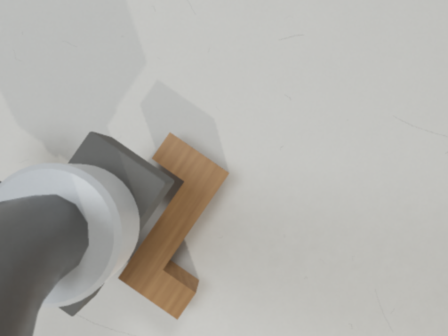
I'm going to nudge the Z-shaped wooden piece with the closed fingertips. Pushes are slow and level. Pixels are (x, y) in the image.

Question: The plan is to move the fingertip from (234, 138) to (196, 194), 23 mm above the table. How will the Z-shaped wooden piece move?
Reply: It slides along with almost no turn.
